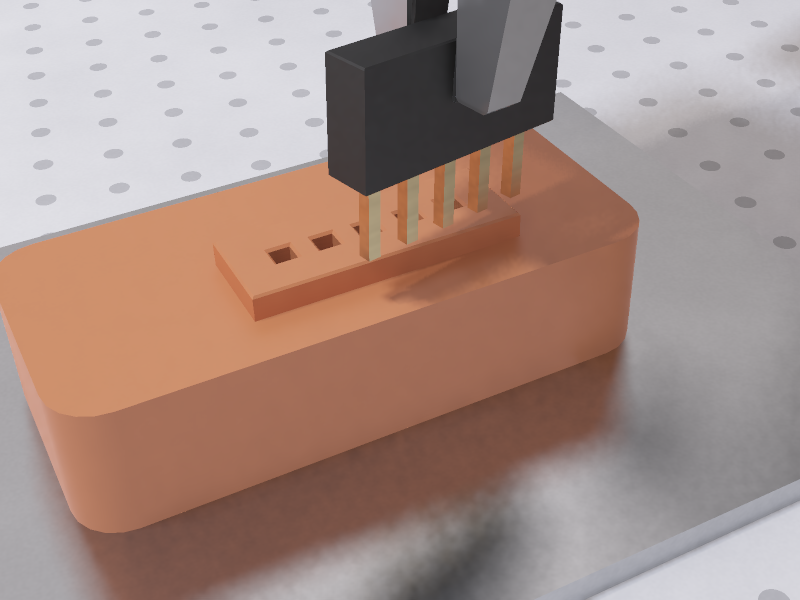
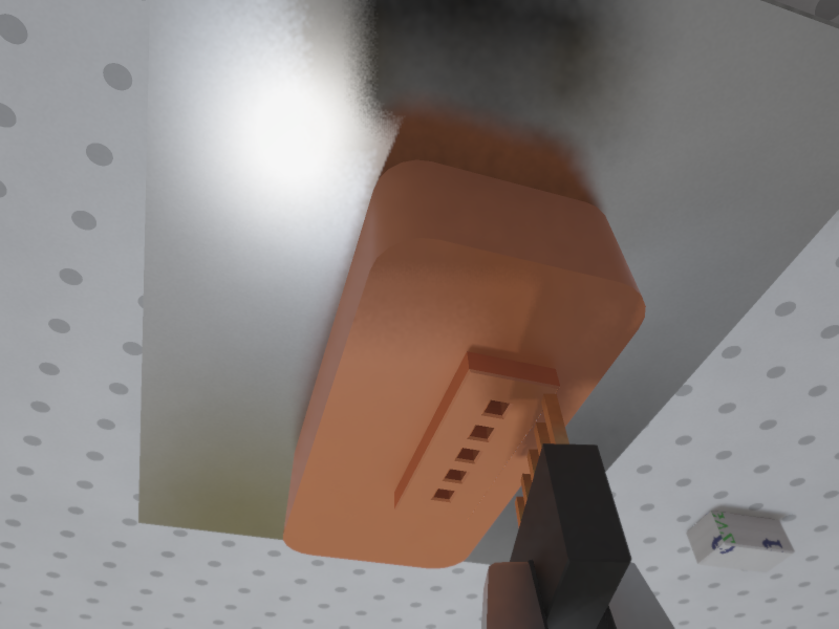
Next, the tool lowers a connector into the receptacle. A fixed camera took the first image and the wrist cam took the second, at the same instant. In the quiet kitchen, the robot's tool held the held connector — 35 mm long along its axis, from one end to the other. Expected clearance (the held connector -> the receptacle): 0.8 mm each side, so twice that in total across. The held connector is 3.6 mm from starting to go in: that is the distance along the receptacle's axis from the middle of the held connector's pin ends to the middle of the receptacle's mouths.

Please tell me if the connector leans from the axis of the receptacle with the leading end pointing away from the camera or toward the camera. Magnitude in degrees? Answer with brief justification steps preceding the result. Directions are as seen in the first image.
If it were straight, the connector would be seen about 57° from end-on
It's seen about 60° from end-on
Its back end leans 60 - 57 = 3° away from the camera, so its leading end points toward the camera
Answer: 3° toward

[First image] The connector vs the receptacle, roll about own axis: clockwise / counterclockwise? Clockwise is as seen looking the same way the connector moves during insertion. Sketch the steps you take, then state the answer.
Across its leading end, its midline runs from (364, 258) to (514, 191)
Matched to the receptacle, that would run from (350, 247) to (529, 201)
So it's rolled about 14° counterclockwise
Answer: Counterclockwise

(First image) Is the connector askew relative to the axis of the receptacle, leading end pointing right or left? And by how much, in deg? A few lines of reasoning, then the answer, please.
Leading end at (443, 223)
30 mm back along its center line: (448, 54)
If it were straight, that would be at (442, 59)
The difference has a component of 6.8 px right
At about 6.52 px/mm, that's 6.8 / 6.52 = 1.0 mm
Its back end leans asin(1.0 / 30) = 2° that way, so its leading end points left
Answer: 2° left

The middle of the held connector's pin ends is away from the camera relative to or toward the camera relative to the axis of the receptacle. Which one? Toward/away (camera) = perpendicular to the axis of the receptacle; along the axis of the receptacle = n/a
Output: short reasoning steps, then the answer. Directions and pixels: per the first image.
The first image: leading end at (443, 223), receptacle at (368, 227)
The second image: leading end at (533, 452), receptacle at (468, 456)
Let g be the gap along the axis, d the offset away from the first image's camera, and s the offset to the right in the first image
s ≈ 12.8 mm
In the first image it looks 0.0 mm out along the axis: 0.84 g + 0.55 d - 0.02 s = 0.0
In the second image it looks 0.6 mm out along the axis: 0.83 g - 0.44 d - 0.36 s = 0.6
Solving: g = 3.6 mm, d = -5.0 mm
Answer: Toward

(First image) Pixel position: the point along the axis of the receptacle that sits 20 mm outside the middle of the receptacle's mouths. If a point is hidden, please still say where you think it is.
(362, 124)

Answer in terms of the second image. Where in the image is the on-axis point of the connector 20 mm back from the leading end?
(552, 544)

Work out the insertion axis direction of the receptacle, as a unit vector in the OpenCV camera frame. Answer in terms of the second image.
[-0.03, -0.67, 0.74]

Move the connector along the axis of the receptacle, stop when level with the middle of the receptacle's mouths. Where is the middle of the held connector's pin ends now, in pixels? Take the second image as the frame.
(530, 438)

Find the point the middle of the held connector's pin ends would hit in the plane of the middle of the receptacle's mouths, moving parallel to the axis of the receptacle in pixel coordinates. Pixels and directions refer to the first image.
(443, 241)
